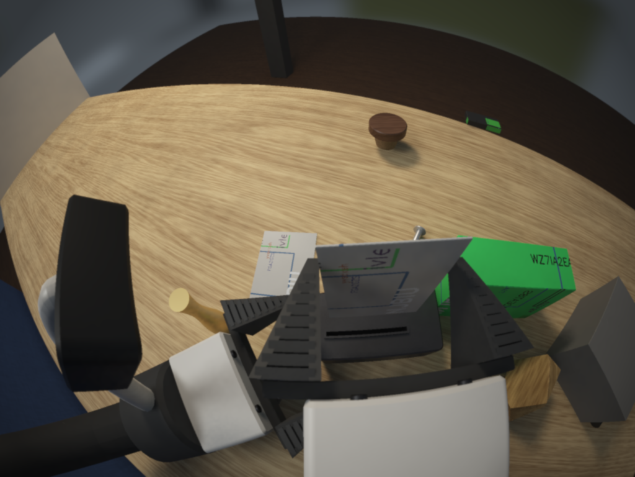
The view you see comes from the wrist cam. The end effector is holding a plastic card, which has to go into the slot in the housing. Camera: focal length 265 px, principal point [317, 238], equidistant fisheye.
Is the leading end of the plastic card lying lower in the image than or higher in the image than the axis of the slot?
higher
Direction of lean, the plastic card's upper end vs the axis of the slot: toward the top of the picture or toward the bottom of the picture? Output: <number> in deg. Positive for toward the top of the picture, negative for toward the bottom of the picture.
2
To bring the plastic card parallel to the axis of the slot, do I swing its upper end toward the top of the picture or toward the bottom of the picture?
down
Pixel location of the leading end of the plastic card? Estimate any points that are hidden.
[373, 314]
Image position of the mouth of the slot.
[367, 331]
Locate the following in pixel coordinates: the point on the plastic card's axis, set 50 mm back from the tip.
[384, 284]
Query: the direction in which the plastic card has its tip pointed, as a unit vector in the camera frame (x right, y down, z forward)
[0.09, 0.53, 0.84]
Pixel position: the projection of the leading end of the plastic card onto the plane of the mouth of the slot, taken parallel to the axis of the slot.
[369, 322]
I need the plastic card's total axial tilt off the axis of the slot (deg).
2°
